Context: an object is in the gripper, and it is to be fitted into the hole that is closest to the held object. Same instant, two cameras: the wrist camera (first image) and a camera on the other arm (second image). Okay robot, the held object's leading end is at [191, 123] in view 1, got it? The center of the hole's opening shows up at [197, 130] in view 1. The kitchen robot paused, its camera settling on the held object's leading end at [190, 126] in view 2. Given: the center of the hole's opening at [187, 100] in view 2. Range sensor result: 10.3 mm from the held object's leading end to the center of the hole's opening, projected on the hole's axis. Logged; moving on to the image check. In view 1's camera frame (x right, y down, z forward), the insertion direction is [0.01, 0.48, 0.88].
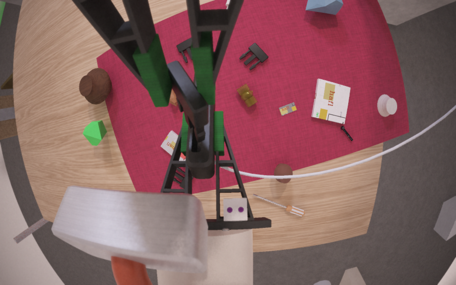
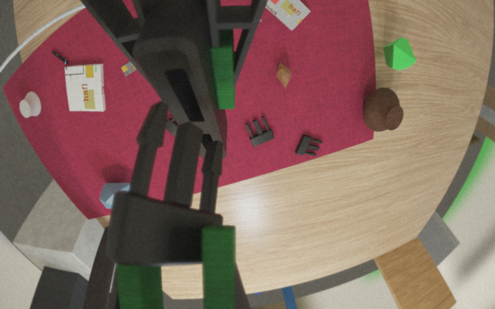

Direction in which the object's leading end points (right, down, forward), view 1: [-0.06, 0.40, 0.91]
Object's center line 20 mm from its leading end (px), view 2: [179, 188]
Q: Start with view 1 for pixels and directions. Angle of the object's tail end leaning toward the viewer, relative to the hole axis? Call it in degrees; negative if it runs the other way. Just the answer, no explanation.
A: 6.1
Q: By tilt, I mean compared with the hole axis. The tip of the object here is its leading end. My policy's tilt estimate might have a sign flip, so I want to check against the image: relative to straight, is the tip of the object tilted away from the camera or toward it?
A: The tip is tilted away from the camera.
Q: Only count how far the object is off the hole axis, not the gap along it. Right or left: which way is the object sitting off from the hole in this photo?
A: left
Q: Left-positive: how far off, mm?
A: 3 mm
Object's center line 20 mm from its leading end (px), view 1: [188, 106]
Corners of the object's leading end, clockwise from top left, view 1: [178, 109], [185, 106], [205, 139], [198, 143]
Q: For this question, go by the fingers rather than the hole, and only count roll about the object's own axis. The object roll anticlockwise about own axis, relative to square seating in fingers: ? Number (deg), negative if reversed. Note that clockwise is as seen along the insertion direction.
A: 30.5
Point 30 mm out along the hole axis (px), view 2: [179, 189]
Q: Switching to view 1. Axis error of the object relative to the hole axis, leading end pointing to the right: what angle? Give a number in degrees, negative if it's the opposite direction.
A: -2.9
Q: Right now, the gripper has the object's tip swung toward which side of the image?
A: Left
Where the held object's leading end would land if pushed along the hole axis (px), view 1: [193, 131]
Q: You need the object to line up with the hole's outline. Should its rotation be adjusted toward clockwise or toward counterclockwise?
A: It should be adjusted toward clockwise.
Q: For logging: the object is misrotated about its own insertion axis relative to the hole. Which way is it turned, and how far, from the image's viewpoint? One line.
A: counterclockwise 30.3 degrees
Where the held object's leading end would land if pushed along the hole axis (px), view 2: [194, 98]
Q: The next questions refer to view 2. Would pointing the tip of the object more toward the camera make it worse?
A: No
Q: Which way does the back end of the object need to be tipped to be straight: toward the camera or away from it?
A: The back end needs to be tipped away from the camera.
